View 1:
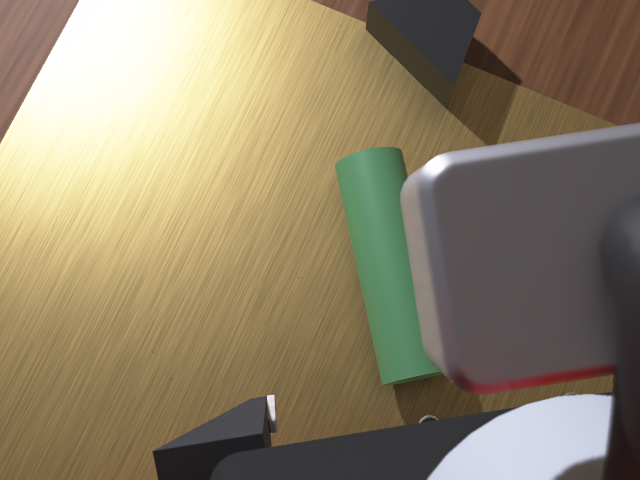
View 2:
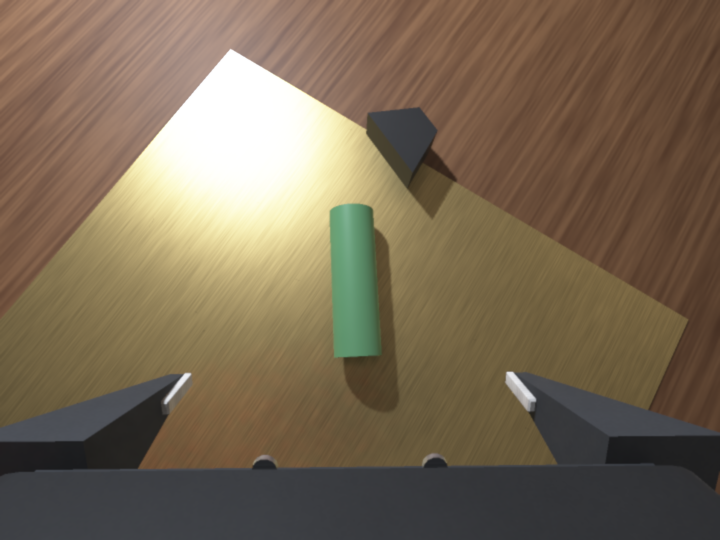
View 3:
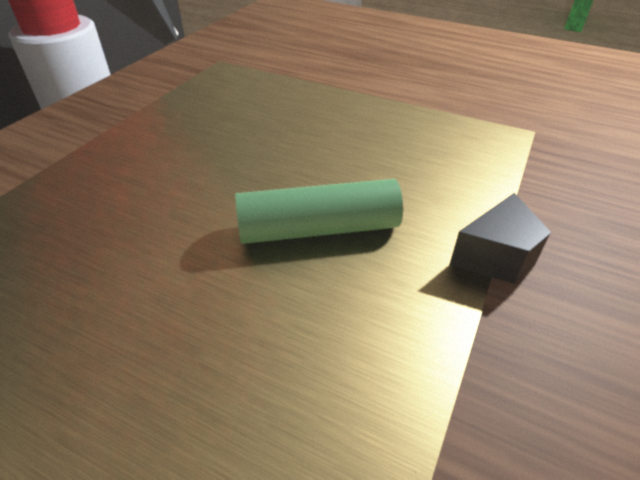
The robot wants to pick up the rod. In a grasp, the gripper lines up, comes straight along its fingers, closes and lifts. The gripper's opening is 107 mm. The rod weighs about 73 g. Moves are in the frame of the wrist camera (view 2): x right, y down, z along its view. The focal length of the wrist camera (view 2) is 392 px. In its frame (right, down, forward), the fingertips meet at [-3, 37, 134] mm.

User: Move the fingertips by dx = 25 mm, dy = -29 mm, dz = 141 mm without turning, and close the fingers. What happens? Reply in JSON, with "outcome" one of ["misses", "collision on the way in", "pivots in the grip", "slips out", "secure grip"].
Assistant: {"outcome": "secure grip"}

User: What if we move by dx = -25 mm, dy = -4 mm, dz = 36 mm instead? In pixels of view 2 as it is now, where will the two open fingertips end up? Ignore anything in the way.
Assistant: [169, 346] and [417, 346]

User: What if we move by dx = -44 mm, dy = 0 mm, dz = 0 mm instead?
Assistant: [63, 378] and [378, 377]

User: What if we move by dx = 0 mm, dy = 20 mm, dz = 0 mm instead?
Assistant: [192, 439] and [505, 436]

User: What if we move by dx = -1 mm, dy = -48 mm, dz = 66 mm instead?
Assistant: [245, 247] and [454, 248]

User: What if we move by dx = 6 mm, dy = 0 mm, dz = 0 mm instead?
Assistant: [211, 378] and [524, 377]

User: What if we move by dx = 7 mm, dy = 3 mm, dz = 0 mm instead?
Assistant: [213, 386] and [526, 385]

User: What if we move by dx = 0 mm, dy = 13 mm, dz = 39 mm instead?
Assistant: [230, 384] and [473, 383]
